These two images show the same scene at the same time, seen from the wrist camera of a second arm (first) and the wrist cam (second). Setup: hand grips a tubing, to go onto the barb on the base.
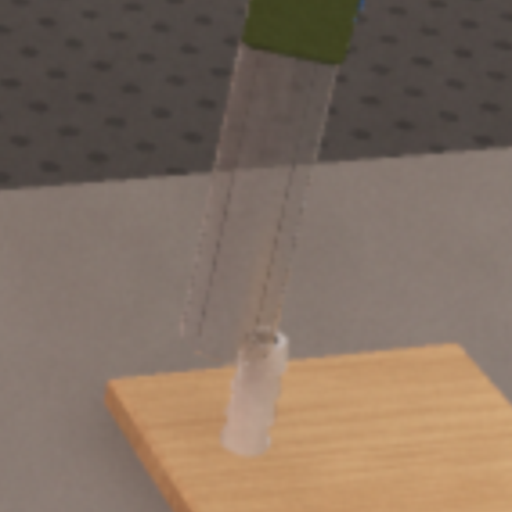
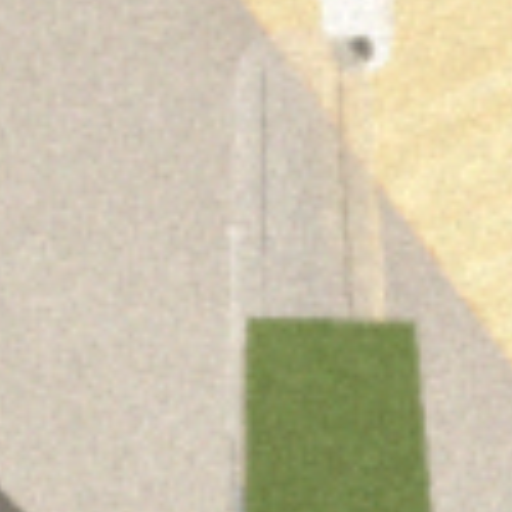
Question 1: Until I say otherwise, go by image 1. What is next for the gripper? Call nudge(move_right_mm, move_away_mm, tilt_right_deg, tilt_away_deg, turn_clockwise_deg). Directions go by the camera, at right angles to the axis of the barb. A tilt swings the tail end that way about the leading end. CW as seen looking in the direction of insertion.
nudge(4.1, 2.4, -1, -2, 0)
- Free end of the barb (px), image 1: (266, 338)
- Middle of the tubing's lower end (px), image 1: (225, 340)
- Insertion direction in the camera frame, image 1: [-0.05, 0.81, 0.58]
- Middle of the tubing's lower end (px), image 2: (301, 81)
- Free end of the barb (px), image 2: (358, 50)
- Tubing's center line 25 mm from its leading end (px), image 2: (306, 303)
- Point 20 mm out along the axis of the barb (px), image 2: (362, 231)
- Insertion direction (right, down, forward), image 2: [0.07, -0.57, 0.82]
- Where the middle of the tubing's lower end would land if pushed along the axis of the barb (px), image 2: (301, 78)
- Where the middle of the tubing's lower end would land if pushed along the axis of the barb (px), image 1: (224, 343)
